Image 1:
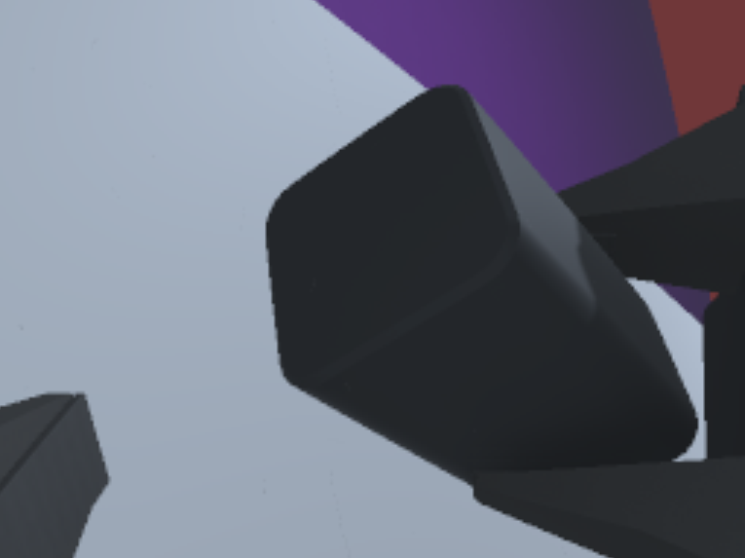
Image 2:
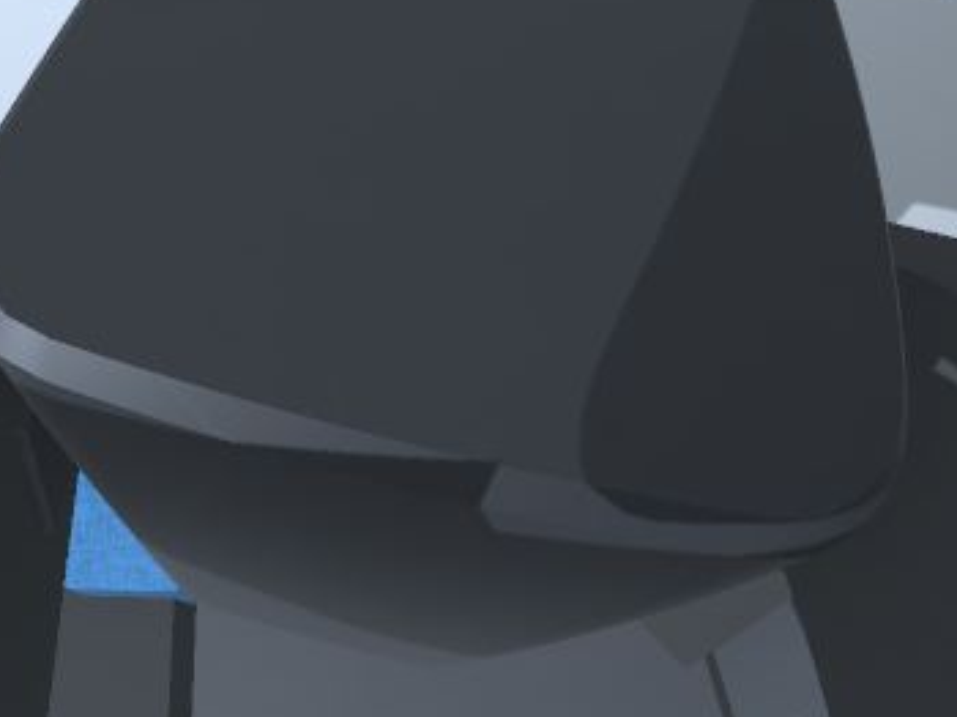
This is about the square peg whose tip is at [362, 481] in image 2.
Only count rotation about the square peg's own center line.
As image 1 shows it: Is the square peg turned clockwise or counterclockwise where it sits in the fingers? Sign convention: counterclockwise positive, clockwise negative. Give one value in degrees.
19
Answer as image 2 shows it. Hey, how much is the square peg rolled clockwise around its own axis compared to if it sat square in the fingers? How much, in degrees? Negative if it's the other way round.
19
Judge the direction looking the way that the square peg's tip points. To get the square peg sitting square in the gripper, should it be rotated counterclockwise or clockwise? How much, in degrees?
Counterclockwise, 19°
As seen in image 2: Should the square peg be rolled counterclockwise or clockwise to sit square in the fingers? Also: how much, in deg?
Counterclockwise, 19°
